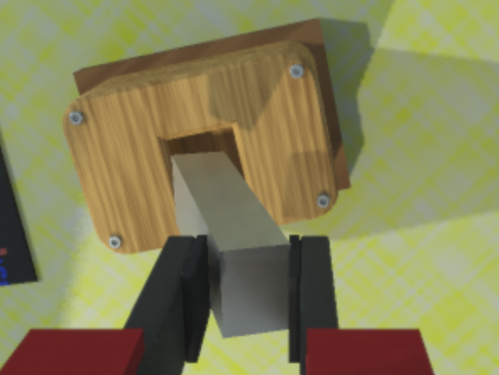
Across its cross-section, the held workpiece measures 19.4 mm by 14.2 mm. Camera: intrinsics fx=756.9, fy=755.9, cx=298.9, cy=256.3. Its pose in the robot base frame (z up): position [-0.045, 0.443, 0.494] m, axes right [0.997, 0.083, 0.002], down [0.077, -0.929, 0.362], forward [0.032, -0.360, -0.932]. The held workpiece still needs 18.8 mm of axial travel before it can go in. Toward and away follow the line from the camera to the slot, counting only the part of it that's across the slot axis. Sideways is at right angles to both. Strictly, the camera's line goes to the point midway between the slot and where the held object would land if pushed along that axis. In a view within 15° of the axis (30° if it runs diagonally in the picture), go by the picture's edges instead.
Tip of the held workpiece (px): [199, 187]
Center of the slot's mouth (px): [209, 175]
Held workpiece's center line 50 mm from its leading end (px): [238, 258]
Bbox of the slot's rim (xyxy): [165, 127, 251, 221]
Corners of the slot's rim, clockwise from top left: [165, 141], [231, 127], [251, 208], [187, 221]
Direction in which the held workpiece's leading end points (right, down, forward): [-0.29, -0.40, 0.87]
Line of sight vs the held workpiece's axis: 21 degrees
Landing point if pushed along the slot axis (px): [207, 169]

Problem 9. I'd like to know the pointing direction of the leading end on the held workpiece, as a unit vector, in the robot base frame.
[-0.29, 0.03, -0.96]

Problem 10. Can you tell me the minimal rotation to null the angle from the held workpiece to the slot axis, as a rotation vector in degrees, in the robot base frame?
[-2, -17, 0]

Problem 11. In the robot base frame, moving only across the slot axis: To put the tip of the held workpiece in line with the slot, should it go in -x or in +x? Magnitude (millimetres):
+x, 0.7 mm

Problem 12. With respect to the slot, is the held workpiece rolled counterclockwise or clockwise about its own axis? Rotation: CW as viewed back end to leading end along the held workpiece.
Clockwise

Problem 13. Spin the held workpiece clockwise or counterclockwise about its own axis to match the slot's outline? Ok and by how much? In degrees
Counterclockwise, 12 degrees
